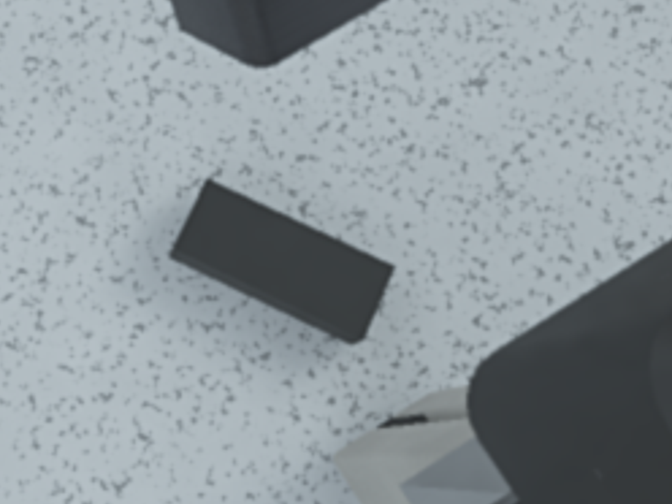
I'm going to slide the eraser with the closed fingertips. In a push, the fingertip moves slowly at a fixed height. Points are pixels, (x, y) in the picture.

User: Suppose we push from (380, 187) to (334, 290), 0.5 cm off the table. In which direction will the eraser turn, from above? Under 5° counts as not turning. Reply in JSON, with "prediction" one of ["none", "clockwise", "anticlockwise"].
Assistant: {"prediction": "clockwise"}
